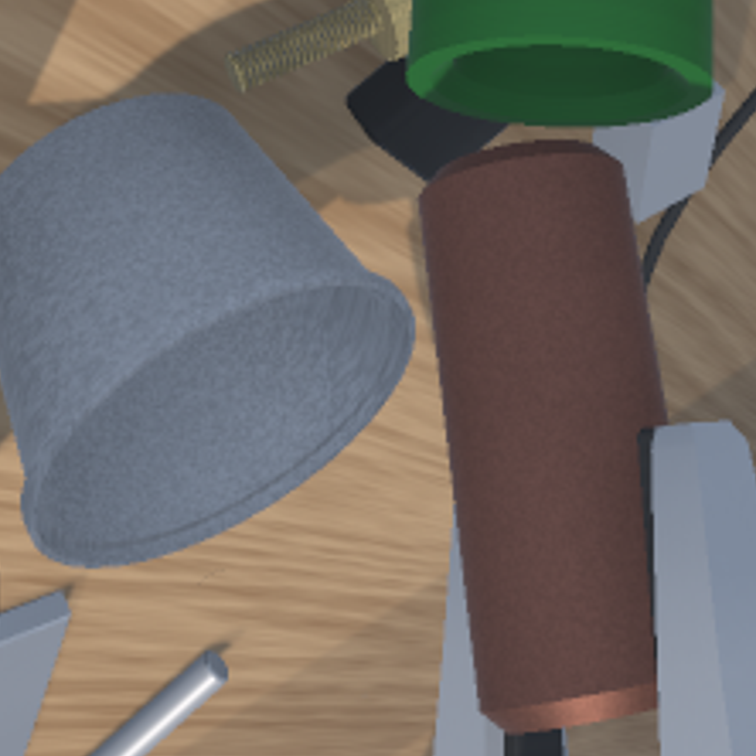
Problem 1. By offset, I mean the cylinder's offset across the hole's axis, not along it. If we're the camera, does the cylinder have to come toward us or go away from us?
toward us
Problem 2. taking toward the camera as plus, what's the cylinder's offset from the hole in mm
-4 mm
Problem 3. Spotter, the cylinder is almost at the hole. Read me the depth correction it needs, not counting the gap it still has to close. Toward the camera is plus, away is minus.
+4 mm
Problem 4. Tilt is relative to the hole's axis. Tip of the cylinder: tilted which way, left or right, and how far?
11.0° to the left
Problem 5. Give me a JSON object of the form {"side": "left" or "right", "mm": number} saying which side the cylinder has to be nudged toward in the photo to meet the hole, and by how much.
{"side": "right", "mm": 4}
